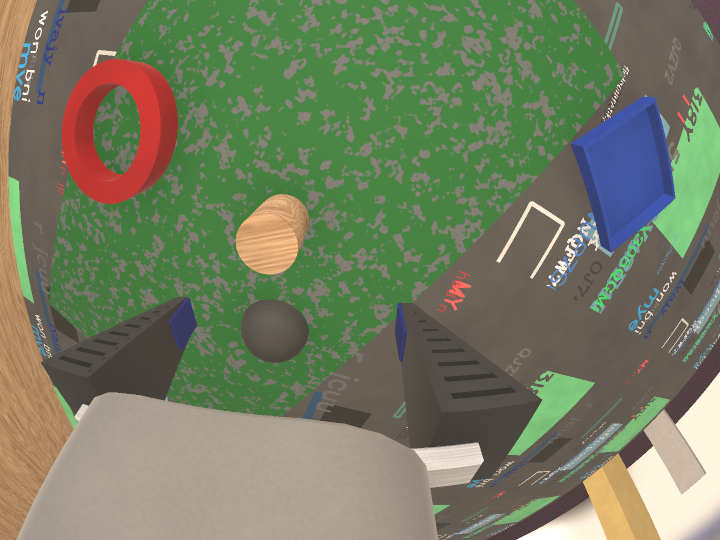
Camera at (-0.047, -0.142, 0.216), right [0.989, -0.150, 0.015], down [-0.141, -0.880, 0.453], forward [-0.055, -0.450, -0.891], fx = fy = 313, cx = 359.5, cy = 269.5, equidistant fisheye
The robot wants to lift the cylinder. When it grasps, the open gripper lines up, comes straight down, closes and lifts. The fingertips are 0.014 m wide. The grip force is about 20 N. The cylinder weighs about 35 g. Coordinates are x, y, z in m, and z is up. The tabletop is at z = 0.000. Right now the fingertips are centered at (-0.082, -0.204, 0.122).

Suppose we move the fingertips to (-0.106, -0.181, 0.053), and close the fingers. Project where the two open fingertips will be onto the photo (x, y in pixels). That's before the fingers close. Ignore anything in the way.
(197, 215) and (331, 213)

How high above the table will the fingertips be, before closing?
0.053 m

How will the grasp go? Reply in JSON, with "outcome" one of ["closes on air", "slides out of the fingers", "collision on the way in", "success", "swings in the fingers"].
{"outcome": "closes on air"}

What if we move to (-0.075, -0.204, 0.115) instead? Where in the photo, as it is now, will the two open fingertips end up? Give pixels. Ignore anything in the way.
(213, 300) and (410, 304)

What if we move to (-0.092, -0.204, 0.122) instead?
(174, 313) and (368, 321)
